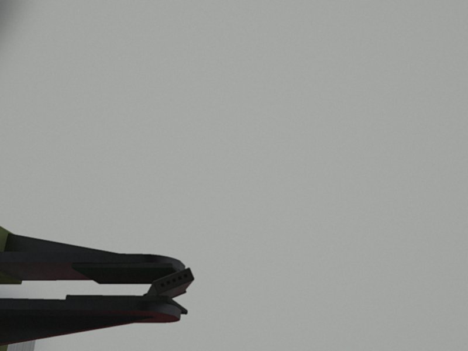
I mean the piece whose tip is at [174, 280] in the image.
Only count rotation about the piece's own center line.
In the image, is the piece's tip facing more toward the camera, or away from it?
Toward
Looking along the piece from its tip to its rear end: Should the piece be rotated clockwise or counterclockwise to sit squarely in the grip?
Clockwise
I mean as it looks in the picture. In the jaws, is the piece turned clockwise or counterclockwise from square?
Counterclockwise
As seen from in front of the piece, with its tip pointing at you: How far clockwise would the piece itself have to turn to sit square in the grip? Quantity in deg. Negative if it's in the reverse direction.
28.1
